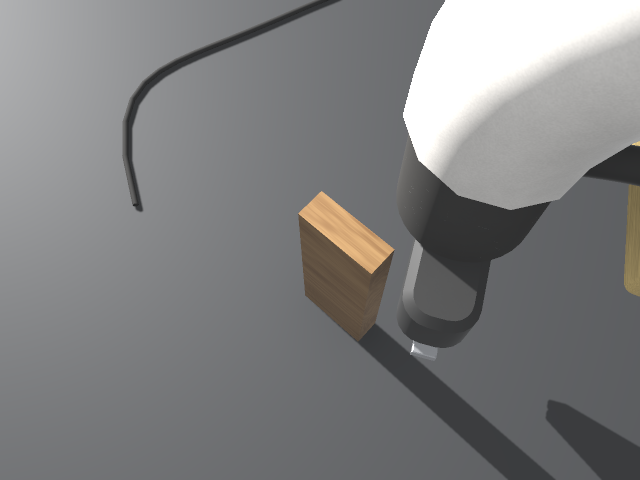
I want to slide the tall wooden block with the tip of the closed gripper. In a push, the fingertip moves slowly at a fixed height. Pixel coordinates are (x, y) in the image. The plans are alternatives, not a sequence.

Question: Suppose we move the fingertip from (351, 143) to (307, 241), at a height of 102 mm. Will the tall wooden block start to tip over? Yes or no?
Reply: Yes

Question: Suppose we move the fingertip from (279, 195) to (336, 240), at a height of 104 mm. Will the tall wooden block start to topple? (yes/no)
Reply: yes
